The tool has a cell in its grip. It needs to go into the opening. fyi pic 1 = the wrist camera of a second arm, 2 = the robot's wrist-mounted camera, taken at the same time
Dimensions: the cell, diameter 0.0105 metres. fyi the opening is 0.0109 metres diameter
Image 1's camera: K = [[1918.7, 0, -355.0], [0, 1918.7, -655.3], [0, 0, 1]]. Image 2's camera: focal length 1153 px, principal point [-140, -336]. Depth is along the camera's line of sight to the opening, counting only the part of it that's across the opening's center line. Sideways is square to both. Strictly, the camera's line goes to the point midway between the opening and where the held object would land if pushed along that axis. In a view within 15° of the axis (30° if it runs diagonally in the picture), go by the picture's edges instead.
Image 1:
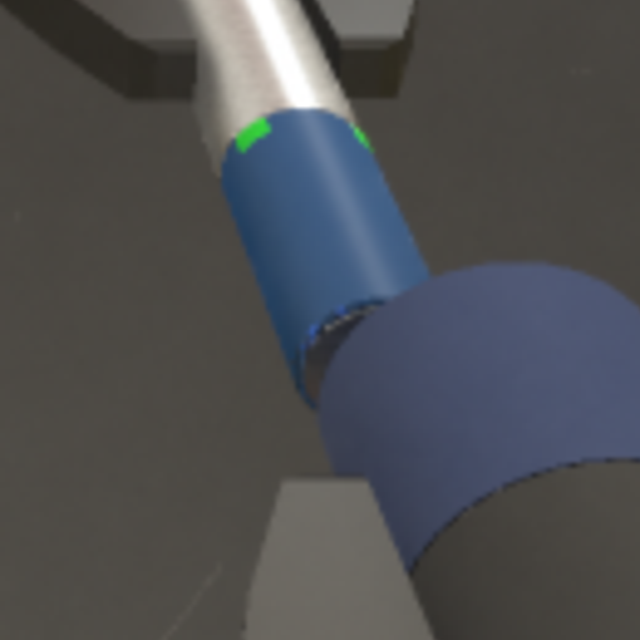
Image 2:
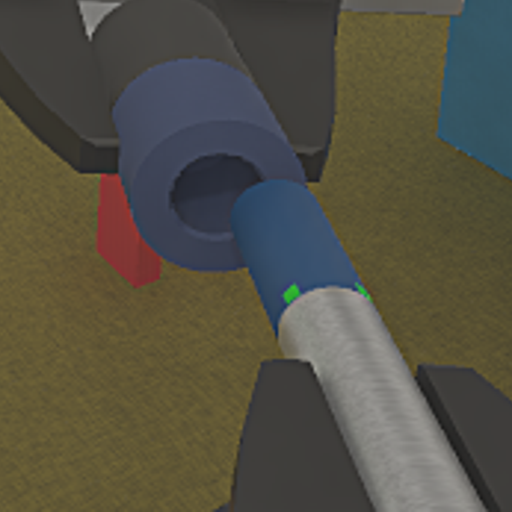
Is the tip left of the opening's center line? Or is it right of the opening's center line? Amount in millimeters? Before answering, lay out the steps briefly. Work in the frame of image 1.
Tip at [380, 368], opening at [490, 397]
Gap along the axis ≈ 2.4 mm
Pushed straight in, it lands at [394, 402]
Its miss has a component of 89.6 px left
Scale that way ≈ 16.73 px/mm
Offset = 89.6 / 16.73 = 5.4 mm
=> Left, 5.4 mm
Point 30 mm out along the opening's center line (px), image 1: [325, 59]
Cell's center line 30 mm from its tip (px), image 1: [242, 43]
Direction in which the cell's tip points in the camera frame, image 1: [-0.01, 0.33, -0.94]
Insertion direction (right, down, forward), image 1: [0.00, 0.33, -0.94]
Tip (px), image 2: [274, 216]
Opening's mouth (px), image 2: [218, 197]
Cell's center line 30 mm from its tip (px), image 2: [383, 442]
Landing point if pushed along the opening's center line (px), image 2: [267, 202]

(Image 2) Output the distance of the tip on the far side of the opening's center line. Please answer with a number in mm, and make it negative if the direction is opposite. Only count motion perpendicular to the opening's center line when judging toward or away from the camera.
3.0

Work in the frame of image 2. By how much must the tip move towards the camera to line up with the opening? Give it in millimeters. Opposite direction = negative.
3.0

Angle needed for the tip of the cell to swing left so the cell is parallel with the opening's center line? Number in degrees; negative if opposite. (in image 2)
1

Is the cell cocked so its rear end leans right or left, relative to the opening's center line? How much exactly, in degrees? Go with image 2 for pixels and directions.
Left, 1 degree
